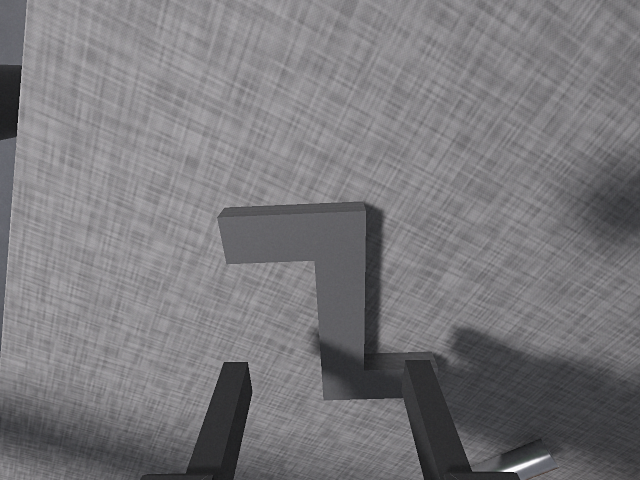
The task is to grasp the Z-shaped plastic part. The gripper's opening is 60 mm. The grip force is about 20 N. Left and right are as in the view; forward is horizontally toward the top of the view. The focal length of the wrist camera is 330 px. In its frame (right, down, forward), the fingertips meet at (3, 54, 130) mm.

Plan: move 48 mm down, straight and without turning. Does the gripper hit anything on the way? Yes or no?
Yes

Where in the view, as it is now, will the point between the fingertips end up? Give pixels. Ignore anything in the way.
(325, 301)

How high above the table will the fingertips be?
-8 mm

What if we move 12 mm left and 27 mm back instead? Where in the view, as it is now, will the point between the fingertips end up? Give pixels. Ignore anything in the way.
(297, 421)

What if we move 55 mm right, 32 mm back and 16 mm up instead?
(467, 468)

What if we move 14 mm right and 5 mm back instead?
(362, 386)

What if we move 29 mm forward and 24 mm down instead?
(326, 280)

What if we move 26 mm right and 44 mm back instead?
(382, 446)

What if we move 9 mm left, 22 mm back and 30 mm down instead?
(306, 360)

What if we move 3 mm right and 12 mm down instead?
(332, 353)

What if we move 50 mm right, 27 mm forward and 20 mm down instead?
(447, 289)
